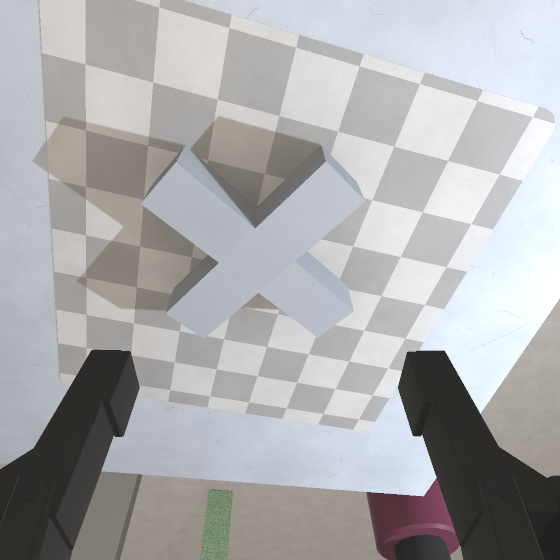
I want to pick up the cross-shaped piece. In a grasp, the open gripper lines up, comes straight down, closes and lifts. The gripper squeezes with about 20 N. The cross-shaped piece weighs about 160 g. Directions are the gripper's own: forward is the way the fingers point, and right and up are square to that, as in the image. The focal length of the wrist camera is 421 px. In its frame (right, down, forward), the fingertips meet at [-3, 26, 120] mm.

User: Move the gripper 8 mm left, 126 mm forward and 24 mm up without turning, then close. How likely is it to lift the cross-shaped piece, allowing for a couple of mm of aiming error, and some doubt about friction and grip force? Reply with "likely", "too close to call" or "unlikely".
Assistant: unlikely

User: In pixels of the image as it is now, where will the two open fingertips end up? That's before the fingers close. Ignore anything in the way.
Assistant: [177, 145] and [330, 147]

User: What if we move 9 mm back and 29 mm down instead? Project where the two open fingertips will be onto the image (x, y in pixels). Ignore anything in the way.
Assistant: [144, 458] and [391, 457]

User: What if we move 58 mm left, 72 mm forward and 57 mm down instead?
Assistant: [78, 341] and [231, 342]

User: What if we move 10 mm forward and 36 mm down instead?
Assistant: [161, 418] and [376, 418]

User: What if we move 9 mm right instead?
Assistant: [169, 369] and [434, 369]

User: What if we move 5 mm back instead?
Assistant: [131, 382] and [406, 382]

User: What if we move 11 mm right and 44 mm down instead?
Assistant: [189, 458] and [409, 457]

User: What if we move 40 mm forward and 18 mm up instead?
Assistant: [157, 243] and [381, 244]

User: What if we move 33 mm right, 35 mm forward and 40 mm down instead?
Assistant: [258, 372] and [442, 373]
